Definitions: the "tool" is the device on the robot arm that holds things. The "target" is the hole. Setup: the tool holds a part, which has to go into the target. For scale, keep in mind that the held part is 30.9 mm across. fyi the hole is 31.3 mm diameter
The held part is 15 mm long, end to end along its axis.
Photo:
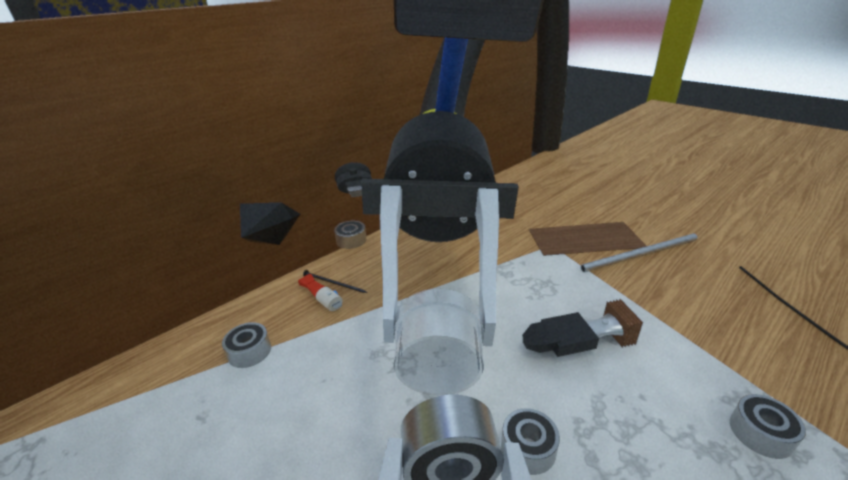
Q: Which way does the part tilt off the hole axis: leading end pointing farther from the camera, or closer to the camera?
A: farther
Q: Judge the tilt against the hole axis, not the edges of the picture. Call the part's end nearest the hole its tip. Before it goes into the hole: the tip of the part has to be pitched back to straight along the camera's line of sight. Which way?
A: Toward the lens
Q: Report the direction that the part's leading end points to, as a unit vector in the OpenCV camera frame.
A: [-0.10, -0.50, 0.86]
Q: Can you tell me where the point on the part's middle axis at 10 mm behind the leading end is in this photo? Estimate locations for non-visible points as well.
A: (451, 454)
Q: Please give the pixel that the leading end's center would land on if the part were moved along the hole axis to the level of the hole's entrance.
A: (446, 367)
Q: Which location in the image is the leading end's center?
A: (446, 426)
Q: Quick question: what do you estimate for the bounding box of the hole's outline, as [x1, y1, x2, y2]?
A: [397, 338, 479, 393]
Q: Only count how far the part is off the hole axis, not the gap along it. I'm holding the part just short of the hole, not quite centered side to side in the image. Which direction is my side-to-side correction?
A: Leftward.
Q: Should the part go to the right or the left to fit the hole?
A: It should go to the left.
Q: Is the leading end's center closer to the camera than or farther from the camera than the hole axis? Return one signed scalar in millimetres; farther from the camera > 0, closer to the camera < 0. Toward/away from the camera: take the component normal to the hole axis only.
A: 0
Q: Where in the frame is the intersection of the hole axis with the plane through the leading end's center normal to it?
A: (438, 426)
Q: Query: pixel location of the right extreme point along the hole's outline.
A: (479, 367)
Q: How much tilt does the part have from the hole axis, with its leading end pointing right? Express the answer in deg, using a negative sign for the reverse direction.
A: -7.4
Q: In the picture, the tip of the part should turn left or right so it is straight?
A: right
